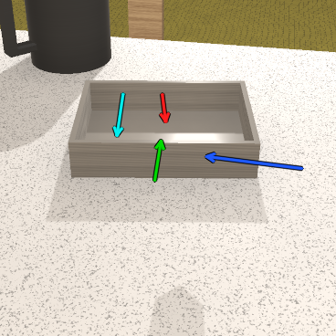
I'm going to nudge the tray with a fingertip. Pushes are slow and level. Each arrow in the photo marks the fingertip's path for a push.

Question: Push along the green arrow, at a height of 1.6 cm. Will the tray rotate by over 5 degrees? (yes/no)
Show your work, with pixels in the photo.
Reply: The push goes from [154, 180] to [161, 141].
In the photo, it goes mostly up.
The center of mass is at [164, 131]. Projected to the push's height, it's at [164, 123].
The push's line passes through the center of mass.
Pushing up, through the center of mass, slides it with almost no turn.
Answer: no
